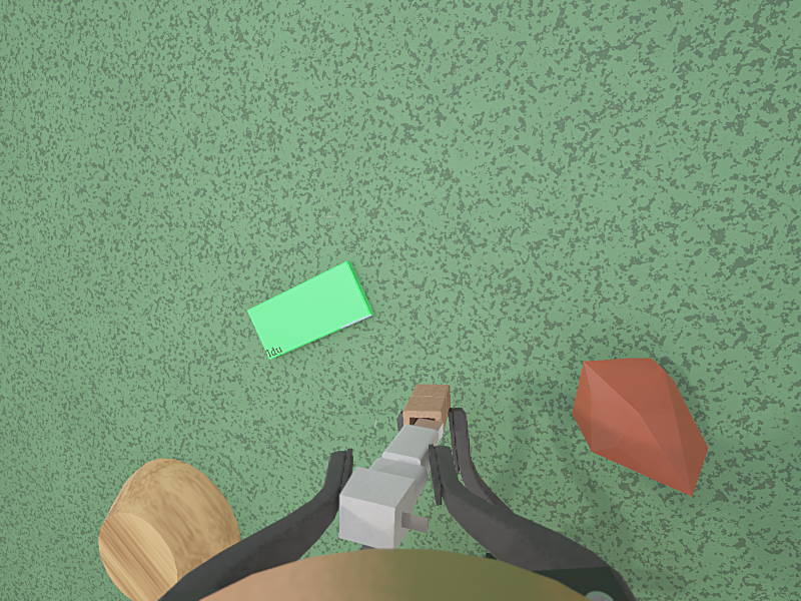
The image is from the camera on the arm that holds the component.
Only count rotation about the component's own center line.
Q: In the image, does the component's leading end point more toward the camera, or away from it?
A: Away
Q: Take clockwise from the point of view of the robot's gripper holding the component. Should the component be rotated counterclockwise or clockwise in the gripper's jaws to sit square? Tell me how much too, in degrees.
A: Counterclockwise, 5.3 degrees
